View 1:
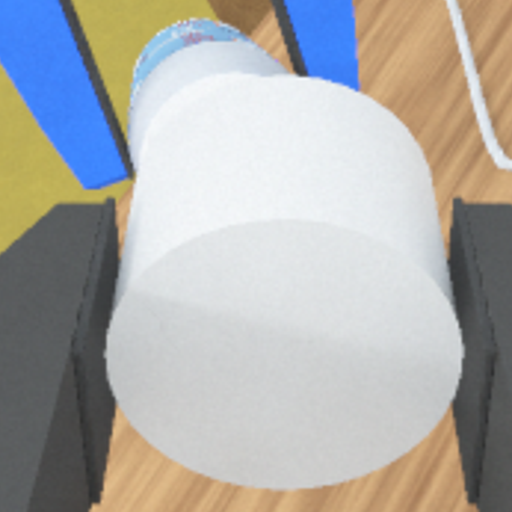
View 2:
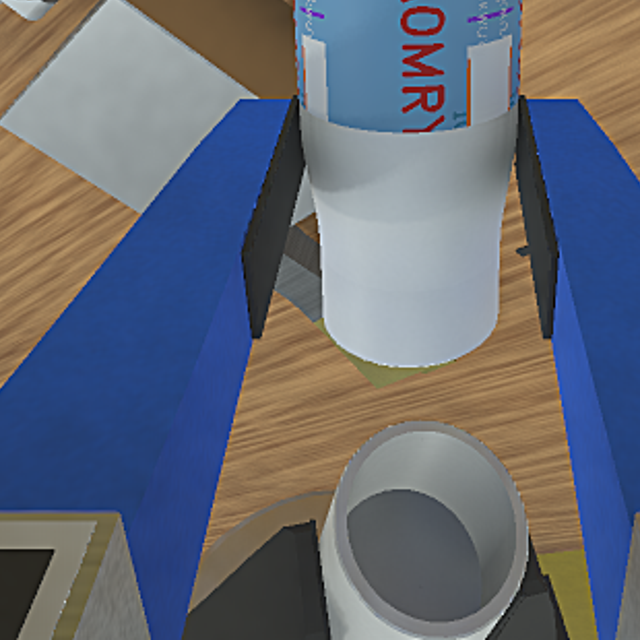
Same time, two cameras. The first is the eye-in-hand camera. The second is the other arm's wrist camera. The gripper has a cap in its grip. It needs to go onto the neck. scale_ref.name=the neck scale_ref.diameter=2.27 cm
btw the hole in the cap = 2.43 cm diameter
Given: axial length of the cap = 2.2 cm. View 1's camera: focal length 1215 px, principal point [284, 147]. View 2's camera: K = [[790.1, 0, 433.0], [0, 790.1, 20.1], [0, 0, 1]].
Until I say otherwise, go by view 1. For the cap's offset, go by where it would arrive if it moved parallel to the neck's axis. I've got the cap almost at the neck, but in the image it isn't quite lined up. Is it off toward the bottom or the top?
top
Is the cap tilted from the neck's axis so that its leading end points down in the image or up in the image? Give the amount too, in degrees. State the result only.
23° up
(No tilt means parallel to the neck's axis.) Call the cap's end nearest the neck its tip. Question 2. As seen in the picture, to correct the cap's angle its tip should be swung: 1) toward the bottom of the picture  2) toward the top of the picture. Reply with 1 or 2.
1
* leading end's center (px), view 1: [284, 205]
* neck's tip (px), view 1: [234, 167]
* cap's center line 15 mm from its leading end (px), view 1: [284, 307]
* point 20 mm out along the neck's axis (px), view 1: [248, 199]
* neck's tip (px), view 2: [411, 311]
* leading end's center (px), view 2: [432, 518]
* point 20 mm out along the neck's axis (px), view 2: [412, 438]
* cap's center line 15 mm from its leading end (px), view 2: [410, 563]
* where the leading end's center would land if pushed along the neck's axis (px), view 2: [432, 315]
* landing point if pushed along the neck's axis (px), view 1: [254, 151]
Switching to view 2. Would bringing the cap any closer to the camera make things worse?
Yes
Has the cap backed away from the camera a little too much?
No
